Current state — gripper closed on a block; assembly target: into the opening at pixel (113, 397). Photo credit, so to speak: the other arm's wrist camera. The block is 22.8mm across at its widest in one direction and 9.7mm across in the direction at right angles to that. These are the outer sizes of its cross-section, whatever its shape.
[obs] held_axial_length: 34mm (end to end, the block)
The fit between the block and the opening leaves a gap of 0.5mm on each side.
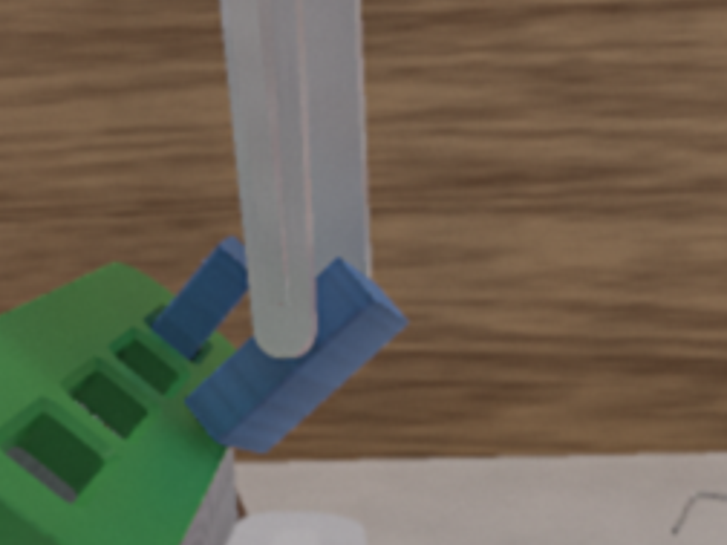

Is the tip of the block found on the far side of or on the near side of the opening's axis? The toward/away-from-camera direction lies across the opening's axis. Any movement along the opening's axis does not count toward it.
far side

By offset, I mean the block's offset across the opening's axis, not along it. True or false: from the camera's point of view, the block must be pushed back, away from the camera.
False

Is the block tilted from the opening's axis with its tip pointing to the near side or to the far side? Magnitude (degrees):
1° to the near side

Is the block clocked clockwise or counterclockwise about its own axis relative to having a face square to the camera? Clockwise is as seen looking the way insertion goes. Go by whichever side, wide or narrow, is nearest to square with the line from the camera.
clockwise

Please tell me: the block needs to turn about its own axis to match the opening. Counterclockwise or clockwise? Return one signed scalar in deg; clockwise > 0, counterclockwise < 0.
-24

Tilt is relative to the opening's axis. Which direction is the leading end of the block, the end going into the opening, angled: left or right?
left
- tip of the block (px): (225, 428)
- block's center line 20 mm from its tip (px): (312, 348)
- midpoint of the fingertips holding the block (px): (318, 362)
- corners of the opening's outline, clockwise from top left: (66, 389), (102, 360), (155, 404), (126, 439)
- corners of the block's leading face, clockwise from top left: (180, 399), (234, 413), (266, 454), (216, 444)
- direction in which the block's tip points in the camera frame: [-0.74, 0.65, 0.18]
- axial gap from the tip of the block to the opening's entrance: 1.7 mm
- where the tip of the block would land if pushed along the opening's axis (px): (219, 435)
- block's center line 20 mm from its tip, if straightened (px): (302, 339)
